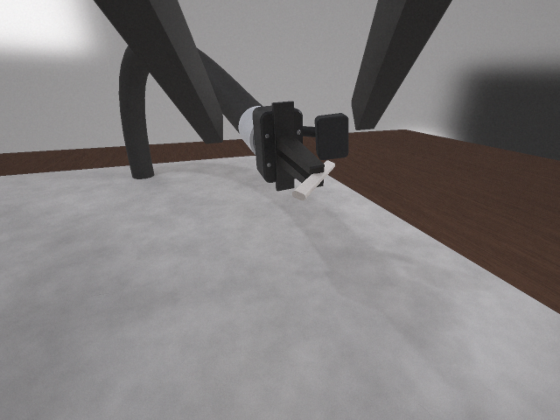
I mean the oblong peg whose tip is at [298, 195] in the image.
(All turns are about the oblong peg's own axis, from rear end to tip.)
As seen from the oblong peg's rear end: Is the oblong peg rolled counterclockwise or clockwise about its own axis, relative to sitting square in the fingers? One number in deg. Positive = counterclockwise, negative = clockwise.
16

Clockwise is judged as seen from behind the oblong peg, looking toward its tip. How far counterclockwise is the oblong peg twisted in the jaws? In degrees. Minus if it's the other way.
16

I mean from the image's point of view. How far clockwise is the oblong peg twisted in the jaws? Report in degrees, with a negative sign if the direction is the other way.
16

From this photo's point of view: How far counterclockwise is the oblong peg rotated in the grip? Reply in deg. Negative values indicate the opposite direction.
-16
